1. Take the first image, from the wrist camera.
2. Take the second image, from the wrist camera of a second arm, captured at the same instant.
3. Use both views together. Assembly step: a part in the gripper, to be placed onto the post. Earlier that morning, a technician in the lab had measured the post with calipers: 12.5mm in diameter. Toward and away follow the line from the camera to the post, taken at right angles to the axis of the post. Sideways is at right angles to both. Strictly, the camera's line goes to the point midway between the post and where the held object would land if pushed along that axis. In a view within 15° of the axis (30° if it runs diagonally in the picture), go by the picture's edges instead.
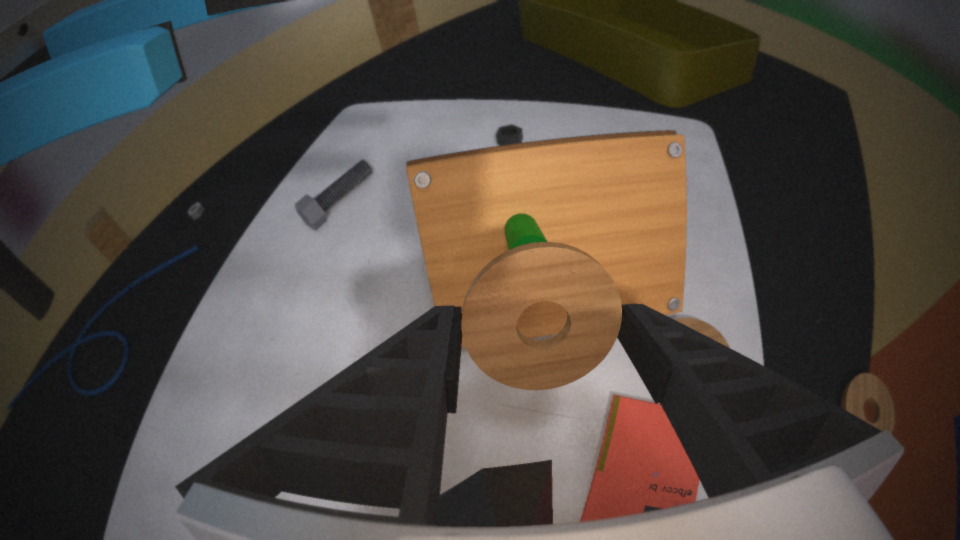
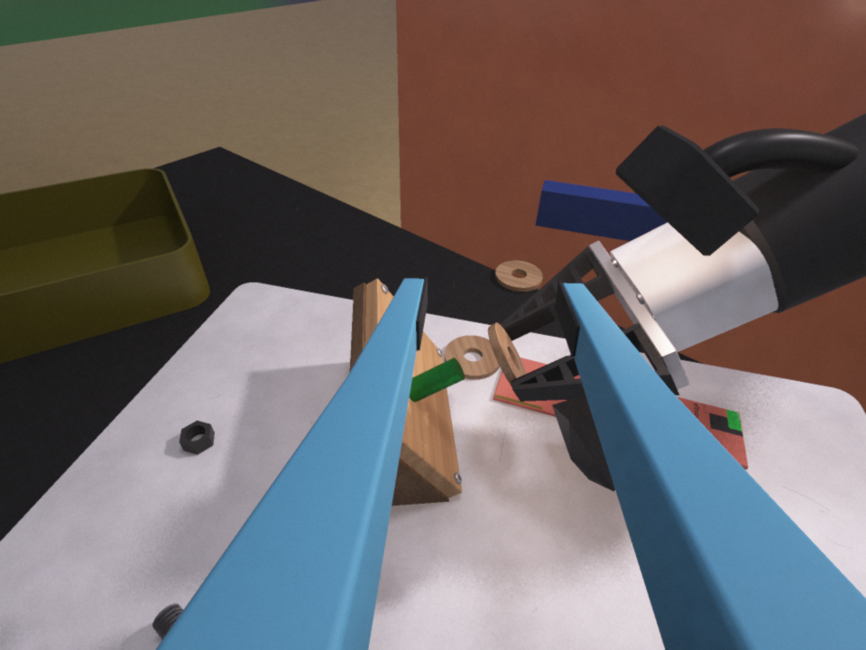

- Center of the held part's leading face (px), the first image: (541, 317)
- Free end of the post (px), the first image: (531, 255)
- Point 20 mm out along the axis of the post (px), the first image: (541, 281)
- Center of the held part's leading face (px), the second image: (506, 361)
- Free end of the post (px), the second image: (458, 368)
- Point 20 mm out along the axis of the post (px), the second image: (493, 352)
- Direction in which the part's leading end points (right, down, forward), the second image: [-0.85, 0.44, 0.28]
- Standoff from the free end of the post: 23 mm
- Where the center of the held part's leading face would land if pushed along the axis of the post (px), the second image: (466, 379)
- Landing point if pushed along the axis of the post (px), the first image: (530, 282)
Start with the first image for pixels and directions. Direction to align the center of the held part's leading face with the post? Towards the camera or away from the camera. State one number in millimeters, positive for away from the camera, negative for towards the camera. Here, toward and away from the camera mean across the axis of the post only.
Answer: -8
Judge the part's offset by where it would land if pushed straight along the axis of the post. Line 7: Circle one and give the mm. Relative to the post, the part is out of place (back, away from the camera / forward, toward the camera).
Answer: Back, away from the camera, 8 mm
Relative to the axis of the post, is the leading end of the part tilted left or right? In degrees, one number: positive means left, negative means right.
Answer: 0
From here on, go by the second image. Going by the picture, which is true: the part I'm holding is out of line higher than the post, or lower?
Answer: lower
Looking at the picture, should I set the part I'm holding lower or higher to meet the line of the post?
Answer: higher
